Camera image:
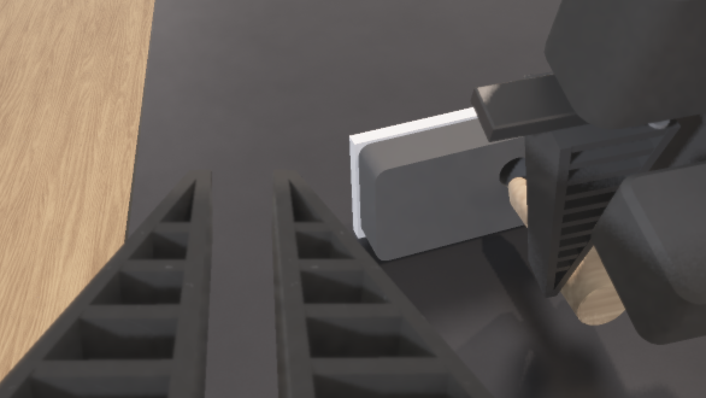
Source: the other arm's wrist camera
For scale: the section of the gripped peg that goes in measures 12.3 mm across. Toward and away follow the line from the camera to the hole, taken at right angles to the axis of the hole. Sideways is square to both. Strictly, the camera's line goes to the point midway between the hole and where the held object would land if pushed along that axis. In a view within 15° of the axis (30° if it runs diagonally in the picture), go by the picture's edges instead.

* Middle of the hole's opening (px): (515, 172)
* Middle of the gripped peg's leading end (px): (516, 184)
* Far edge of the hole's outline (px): (523, 181)
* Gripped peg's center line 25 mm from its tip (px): (546, 225)
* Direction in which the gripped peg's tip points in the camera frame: [-0.19, -0.54, 0.82]
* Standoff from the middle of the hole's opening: 1.7 mm
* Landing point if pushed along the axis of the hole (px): (514, 182)
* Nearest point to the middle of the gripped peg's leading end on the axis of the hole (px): (517, 174)
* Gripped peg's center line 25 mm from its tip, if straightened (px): (551, 224)

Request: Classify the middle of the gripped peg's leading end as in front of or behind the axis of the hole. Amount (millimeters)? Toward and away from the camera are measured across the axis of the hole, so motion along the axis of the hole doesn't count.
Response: Behind, 4.1 mm

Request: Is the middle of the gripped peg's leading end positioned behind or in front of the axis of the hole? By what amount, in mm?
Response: Behind, 4.1 mm

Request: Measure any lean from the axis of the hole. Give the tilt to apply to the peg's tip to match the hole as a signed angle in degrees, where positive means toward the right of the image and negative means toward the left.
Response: -4°
